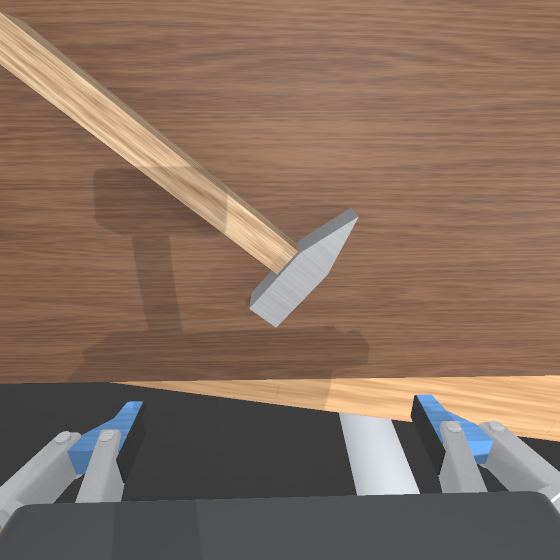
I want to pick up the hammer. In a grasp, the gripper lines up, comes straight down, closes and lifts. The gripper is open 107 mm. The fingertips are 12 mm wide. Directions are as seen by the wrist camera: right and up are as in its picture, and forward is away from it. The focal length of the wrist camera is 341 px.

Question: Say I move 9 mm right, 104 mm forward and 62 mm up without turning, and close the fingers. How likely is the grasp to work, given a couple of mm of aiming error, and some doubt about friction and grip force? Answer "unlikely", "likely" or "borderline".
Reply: borderline

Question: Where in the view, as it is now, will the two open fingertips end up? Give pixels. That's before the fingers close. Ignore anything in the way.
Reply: [217, 267] and [368, 264]

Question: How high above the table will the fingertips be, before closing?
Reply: 22 mm
